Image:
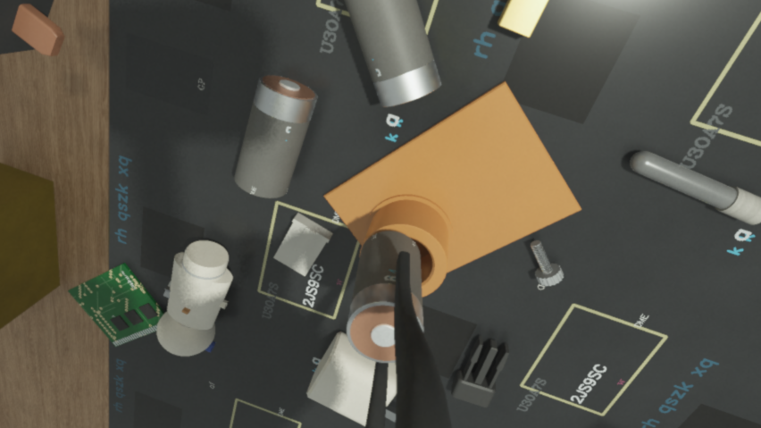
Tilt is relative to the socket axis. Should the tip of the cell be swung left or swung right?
It should be swung right.

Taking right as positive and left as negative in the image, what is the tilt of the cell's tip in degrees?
-6°

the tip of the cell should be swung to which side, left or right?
right

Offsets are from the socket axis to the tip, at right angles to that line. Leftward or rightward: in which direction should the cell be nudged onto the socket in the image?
Rightward

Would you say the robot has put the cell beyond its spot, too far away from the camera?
No

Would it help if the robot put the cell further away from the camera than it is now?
Yes

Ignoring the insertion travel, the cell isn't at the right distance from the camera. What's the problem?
It's too close to the camera.

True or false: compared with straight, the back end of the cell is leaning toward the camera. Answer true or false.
true
